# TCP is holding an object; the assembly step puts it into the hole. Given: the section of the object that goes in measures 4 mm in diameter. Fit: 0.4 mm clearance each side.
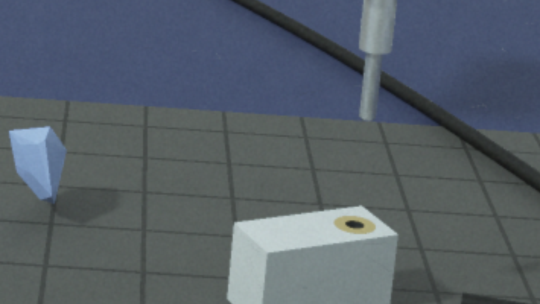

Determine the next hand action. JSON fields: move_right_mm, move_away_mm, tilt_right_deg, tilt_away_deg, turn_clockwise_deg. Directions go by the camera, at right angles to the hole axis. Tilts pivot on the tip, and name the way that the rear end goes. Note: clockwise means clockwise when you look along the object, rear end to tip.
{"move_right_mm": -0.2, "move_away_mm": 0.1, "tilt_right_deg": 0, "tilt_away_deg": 0, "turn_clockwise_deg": 0}
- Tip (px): (367,119)
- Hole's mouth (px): (354,224)
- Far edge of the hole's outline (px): (355,220)
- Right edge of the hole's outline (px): (364,226)
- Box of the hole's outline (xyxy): [345, 220, 364, 229]
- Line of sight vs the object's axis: 69 degrees
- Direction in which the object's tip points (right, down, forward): [-0.07, 0.97, 0.25]
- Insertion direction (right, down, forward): [-0.07, 0.97, 0.25]
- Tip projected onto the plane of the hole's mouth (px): (355,225)
